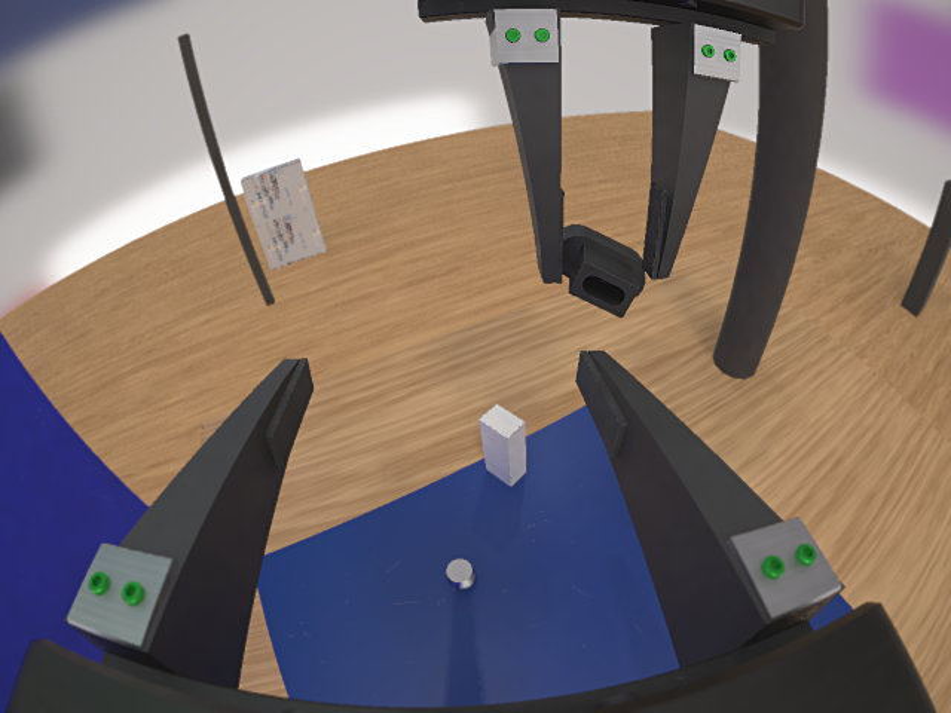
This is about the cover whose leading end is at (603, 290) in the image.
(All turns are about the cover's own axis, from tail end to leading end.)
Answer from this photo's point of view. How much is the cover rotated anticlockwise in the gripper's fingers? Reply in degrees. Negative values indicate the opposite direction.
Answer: -24
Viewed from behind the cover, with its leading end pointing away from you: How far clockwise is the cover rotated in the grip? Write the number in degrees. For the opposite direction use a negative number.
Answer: -24
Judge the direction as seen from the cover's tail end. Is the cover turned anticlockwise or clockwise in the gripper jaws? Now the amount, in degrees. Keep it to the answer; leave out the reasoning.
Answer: Anticlockwise, 24°
